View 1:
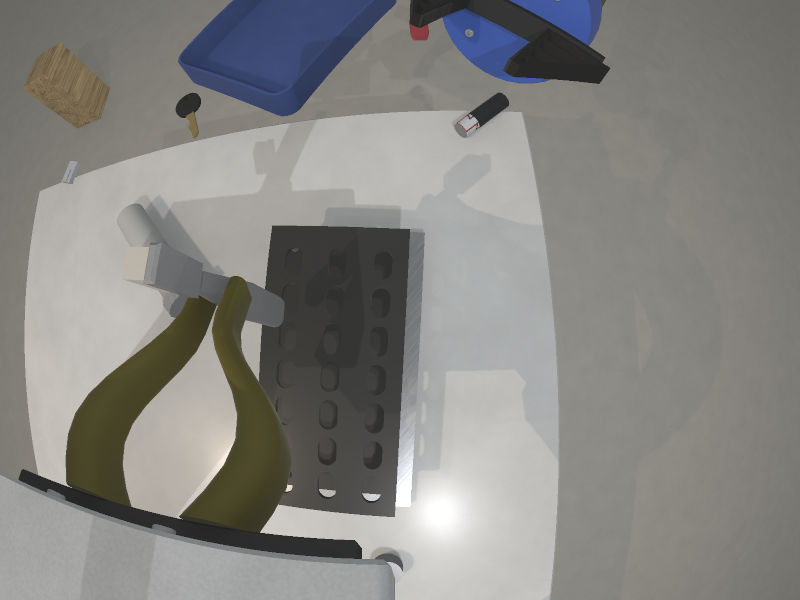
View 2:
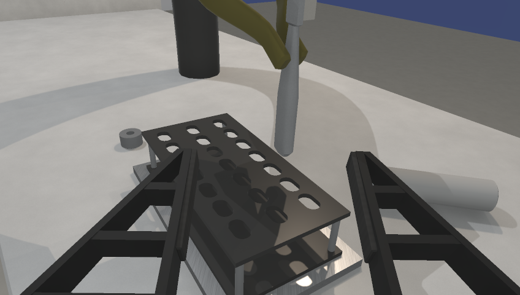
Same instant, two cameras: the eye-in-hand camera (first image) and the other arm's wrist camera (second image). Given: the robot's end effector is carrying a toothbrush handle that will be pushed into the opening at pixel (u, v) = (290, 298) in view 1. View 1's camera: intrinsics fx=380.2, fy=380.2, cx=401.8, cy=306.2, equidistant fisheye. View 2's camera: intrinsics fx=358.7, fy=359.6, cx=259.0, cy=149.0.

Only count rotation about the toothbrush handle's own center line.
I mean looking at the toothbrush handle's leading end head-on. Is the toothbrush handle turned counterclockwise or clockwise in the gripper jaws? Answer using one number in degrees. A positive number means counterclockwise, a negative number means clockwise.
4
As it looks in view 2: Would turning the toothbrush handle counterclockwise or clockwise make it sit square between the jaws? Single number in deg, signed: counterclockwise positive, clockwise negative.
4
